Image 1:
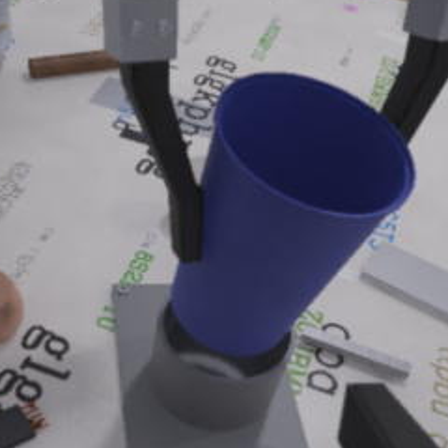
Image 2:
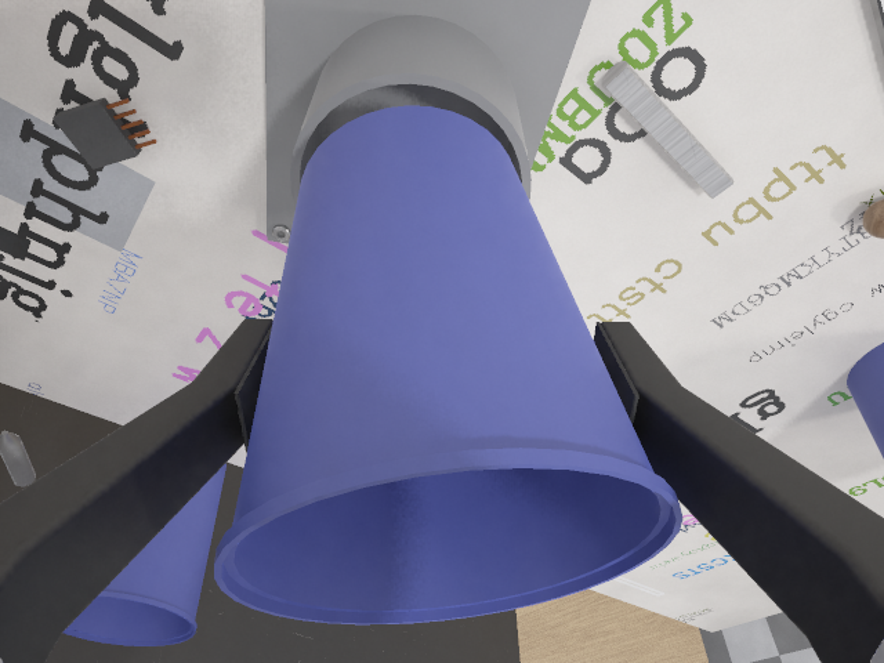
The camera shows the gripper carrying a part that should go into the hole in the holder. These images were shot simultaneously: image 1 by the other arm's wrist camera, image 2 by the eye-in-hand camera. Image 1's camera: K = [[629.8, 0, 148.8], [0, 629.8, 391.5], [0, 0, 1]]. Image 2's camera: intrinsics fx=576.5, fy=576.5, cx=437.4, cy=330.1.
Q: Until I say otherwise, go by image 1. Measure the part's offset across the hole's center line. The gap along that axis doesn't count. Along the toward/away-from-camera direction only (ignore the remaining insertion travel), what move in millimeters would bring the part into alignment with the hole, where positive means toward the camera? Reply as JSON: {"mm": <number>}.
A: {"mm": 2.8}
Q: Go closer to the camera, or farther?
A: Closer.
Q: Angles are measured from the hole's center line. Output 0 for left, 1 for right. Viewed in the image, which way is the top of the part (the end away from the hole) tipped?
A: 1
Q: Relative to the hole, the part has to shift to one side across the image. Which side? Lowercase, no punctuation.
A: right
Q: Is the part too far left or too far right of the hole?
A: left
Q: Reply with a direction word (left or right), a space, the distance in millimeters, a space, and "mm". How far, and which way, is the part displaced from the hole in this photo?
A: left 1.6 mm
